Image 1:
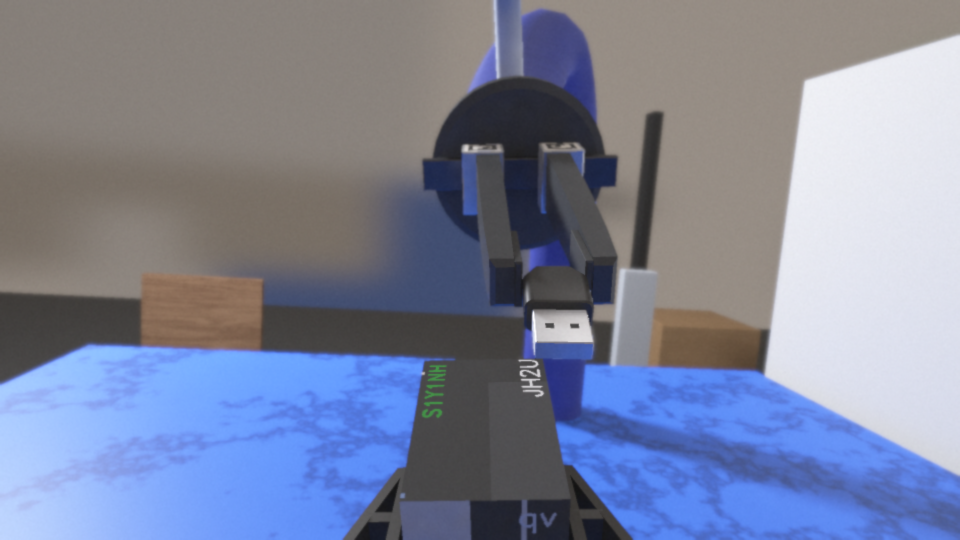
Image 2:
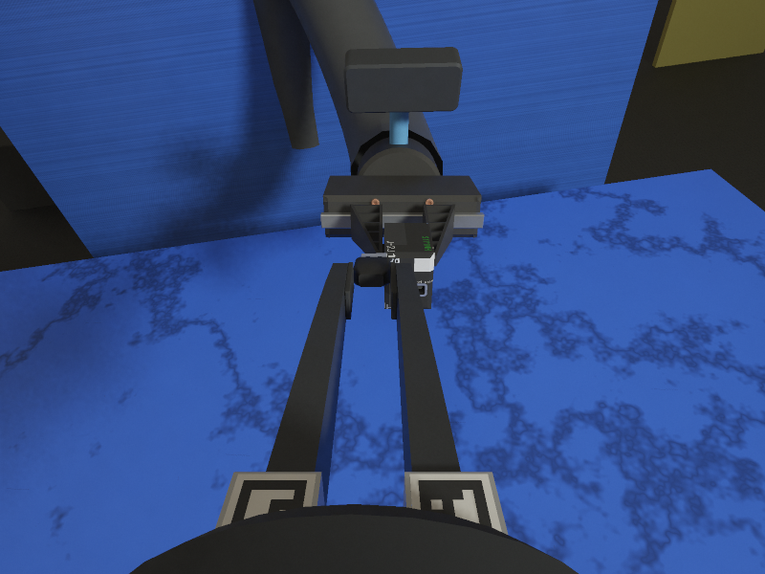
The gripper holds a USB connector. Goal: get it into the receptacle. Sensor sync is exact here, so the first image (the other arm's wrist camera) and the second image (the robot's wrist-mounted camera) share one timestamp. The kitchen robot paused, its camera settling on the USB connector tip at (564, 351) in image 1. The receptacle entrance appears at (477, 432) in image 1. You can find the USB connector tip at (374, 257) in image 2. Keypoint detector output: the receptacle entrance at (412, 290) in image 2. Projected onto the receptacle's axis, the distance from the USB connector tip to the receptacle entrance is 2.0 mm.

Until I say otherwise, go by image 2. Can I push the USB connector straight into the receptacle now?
No. Tilt the USB connector's back end 8 degrees away from the camera, pivoting on its leading end. Shift the USB connector 17 mm right and 20 mm away from the camera. Then guide it straight in.
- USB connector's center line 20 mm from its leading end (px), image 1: (555, 297)
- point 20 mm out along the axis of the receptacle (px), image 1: (477, 380)
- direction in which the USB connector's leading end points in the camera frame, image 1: [-0.03, 0.51, -0.86]
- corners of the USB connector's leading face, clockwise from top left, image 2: (361, 253), (387, 253), (387, 262), (361, 262)
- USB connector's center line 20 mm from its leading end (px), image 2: (372, 272)
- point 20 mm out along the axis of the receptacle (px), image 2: (414, 312)
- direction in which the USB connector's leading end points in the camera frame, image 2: [0.03, -0.36, 0.93]
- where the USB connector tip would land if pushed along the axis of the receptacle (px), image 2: (374, 255)
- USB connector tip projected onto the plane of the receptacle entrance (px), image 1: (565, 356)
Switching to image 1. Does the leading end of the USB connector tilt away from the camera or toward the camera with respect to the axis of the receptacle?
away
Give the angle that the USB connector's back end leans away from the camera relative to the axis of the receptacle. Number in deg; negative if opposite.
-8
